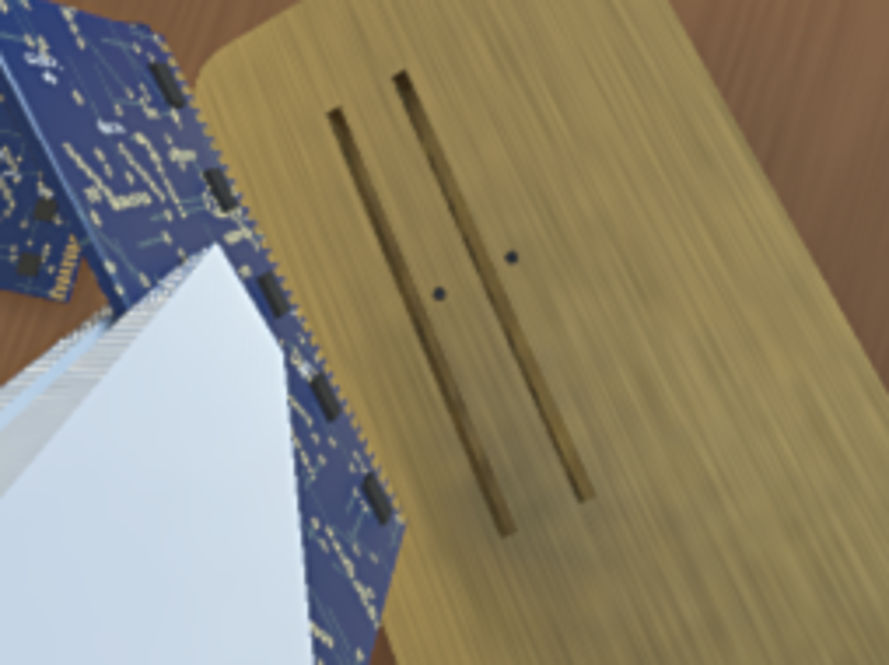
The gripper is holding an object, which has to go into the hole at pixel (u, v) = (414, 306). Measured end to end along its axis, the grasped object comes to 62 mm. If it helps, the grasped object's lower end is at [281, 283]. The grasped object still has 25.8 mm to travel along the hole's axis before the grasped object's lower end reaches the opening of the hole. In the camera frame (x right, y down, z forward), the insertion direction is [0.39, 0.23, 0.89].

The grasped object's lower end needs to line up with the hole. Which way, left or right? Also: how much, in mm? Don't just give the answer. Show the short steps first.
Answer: Leading end at [281, 283], hole at [414, 306]
Gap along the axis ≈ 25.8 mm
Pushed straight in, it lands at [353, 329]
Its miss has a component of 62.2 px left
Scale that way ≈ 6.38 px/mm
Offset = 62.2 / 6.38 = 9.7 mm
Answer: 9.7 mm right
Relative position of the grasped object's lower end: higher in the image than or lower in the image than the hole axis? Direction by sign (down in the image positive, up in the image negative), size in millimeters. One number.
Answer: 2.4
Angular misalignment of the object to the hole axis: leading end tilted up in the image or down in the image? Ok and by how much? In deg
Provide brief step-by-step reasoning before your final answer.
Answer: Leading end at [281, 283]
10 mm back along its center line: [267, 292]
If it were straight, that would be at [248, 262]
The difference has a component of 30.0 px down in the image
At about 7.74 px/mm, that's 30.0 / 7.74 = 3.9 mm
Its rear end leans asin(3.9 / 10) = 23° that way, so its leading end points up in the image
Answer: 23° up
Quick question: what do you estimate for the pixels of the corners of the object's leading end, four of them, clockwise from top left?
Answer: [157, 51], [167, 45], [402, 510], [392, 515]
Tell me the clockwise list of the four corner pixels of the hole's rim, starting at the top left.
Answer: [326, 115], [341, 107], [517, 528], [499, 536]
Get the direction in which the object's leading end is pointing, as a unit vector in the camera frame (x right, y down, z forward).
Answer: [0.15, -0.15, 0.98]
